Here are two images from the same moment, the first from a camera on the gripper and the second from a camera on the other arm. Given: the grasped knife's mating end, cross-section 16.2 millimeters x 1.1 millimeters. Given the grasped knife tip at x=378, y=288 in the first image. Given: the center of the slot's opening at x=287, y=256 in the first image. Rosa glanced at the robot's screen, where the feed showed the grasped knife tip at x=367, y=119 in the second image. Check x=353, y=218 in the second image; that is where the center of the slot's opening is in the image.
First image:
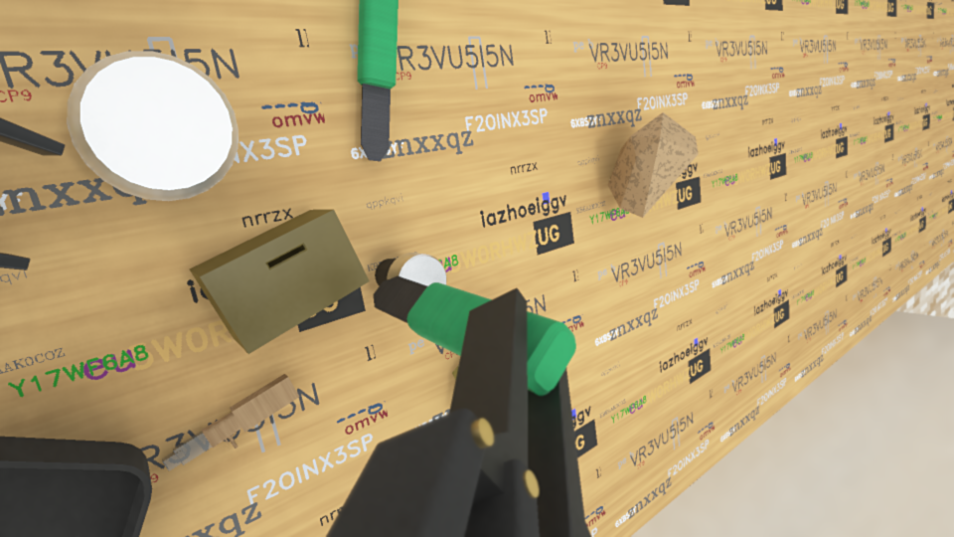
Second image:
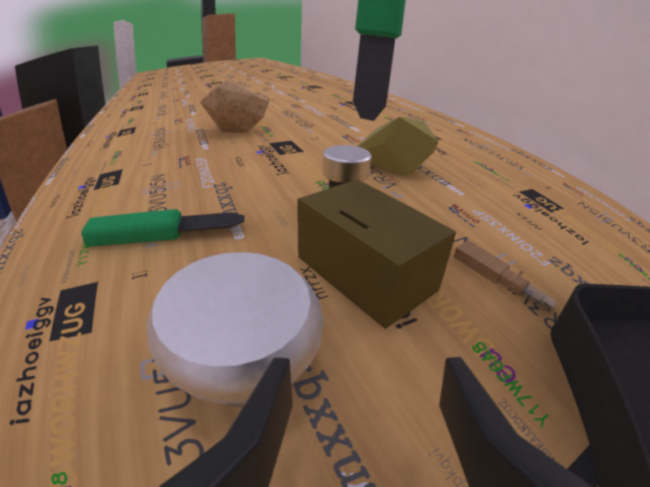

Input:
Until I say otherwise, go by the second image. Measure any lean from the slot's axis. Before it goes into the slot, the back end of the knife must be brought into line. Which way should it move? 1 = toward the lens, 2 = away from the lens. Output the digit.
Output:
1
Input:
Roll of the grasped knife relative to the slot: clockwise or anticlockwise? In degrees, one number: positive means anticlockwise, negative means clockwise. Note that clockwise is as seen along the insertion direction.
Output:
23
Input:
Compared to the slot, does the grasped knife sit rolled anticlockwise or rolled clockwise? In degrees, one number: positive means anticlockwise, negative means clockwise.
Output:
23
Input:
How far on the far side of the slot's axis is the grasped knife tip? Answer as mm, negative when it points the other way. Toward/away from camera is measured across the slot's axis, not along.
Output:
29.9
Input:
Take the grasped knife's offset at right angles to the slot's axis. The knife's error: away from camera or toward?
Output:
Away from the camera.
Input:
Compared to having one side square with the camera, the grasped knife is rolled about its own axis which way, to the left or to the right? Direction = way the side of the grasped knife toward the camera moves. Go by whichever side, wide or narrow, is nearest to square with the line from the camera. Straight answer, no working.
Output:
Left
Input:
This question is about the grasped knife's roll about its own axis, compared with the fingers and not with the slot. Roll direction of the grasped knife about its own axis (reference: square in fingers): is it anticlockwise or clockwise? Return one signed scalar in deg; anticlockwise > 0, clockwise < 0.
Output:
10
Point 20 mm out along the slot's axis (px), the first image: x=300, y=259
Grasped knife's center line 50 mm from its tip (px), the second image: x=380, y=14
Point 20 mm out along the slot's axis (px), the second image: x=356, y=176
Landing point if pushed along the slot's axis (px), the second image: x=361, y=189
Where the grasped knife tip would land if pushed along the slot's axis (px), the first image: x=346, y=279
